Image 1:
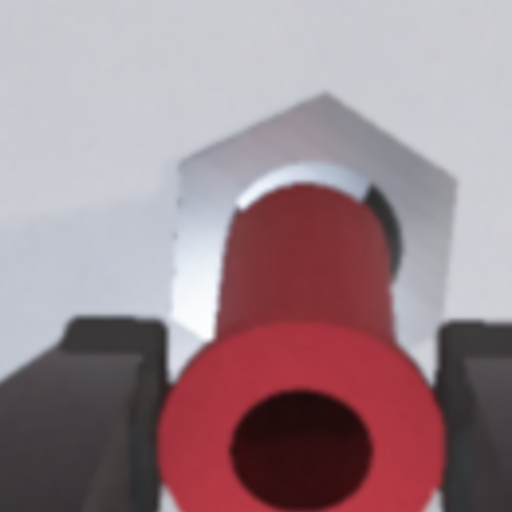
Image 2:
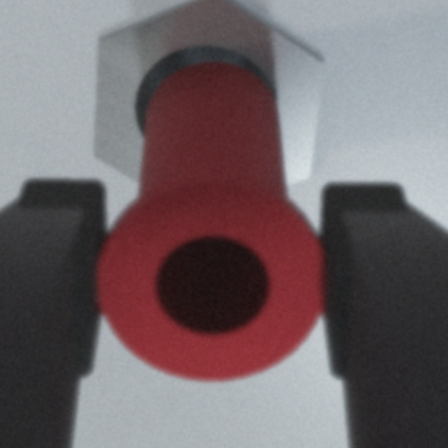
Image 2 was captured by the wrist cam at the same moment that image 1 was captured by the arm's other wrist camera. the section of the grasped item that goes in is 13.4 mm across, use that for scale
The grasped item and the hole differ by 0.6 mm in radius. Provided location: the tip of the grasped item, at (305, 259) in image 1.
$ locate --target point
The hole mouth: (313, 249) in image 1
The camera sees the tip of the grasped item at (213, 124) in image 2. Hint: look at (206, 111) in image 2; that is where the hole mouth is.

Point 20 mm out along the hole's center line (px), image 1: (328, 337)
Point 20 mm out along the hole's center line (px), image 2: (192, 215)
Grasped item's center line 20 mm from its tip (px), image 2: (212, 217)
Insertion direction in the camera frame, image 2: [0.03, -0.50, 0.87]
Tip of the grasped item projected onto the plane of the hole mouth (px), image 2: (214, 111)
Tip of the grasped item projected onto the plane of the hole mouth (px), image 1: (303, 249)
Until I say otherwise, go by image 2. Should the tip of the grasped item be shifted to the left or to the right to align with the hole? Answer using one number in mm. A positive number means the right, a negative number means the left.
-1
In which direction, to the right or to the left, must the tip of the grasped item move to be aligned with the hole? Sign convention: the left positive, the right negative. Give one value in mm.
1
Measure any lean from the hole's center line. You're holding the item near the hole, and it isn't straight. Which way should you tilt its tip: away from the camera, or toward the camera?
toward
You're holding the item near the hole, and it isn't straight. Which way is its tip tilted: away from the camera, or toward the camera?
away
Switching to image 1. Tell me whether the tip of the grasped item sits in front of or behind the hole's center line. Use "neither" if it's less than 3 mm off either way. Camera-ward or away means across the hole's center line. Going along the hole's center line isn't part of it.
neither
